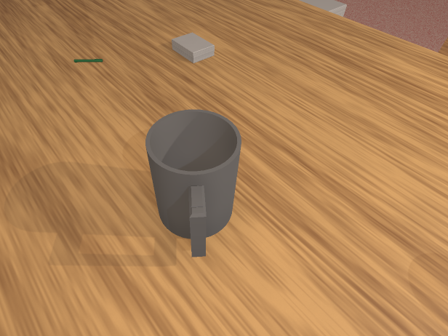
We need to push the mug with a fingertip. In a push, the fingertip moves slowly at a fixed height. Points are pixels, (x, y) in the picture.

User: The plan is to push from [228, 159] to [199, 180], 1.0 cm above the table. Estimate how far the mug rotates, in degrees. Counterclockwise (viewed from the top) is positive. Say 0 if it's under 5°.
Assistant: 11
